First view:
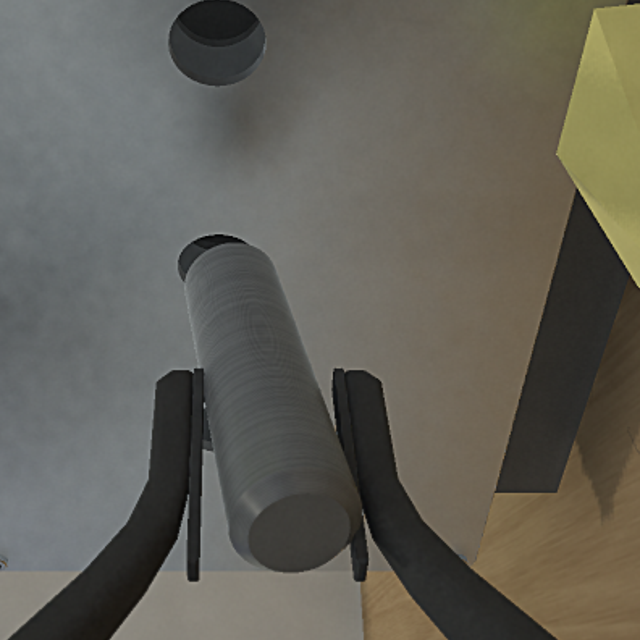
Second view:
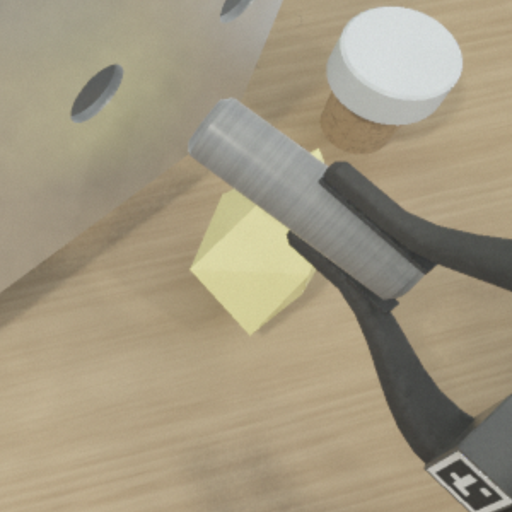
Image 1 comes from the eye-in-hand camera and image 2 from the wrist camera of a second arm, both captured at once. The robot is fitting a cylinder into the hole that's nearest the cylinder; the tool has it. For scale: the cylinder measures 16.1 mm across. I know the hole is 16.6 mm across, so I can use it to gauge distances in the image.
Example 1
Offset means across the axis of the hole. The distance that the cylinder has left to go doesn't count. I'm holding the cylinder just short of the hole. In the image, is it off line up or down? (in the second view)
up

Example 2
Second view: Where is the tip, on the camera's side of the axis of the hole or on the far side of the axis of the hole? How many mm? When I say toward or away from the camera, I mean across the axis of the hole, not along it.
11 mm to the far side

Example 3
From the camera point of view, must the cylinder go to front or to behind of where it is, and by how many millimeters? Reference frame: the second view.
To front, 11 mm

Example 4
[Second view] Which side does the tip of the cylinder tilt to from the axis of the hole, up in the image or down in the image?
down

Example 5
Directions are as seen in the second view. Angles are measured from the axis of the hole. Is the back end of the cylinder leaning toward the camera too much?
No

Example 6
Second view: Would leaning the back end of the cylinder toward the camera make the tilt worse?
No
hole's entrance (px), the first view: (218, 266)
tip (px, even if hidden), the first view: (229, 278)
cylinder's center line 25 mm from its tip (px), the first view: (252, 362)
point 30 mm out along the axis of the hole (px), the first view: (217, 380)
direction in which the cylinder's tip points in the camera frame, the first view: [-0.13, -0.40, 0.91]
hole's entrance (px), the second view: (97, 94)
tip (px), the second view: (204, 122)
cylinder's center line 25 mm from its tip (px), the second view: (292, 186)
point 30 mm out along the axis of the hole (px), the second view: (187, 177)
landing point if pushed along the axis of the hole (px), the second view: (143, 68)
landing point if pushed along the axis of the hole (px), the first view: (229, 205)

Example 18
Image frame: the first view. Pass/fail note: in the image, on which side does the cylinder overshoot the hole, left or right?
Right

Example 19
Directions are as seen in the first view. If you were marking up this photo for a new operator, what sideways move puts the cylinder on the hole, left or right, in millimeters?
Left, 2 mm
